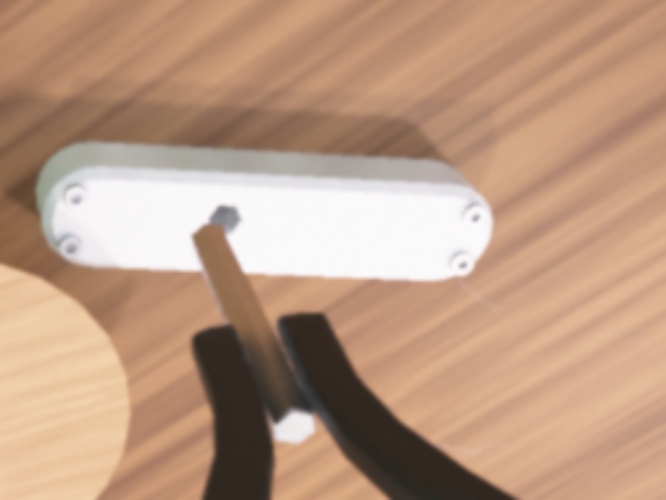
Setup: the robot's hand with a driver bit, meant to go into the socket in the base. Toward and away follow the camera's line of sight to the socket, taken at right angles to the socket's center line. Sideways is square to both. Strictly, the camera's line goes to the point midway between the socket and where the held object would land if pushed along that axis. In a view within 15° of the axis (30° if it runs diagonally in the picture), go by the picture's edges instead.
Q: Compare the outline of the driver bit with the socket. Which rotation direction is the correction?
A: Counterclockwise
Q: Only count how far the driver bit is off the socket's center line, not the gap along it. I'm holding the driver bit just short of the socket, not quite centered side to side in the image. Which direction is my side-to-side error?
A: Leftward.
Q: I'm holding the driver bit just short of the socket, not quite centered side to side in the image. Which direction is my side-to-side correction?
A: Rightward.
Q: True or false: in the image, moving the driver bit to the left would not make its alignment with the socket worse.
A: False
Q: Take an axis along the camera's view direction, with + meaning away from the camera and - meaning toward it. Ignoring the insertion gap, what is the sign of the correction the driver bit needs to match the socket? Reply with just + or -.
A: +
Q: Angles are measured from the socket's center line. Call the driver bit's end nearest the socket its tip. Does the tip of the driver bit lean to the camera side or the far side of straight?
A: It leans to the camera side, by 6°.
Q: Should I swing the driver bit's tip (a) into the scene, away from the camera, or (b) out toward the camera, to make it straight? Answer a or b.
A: a
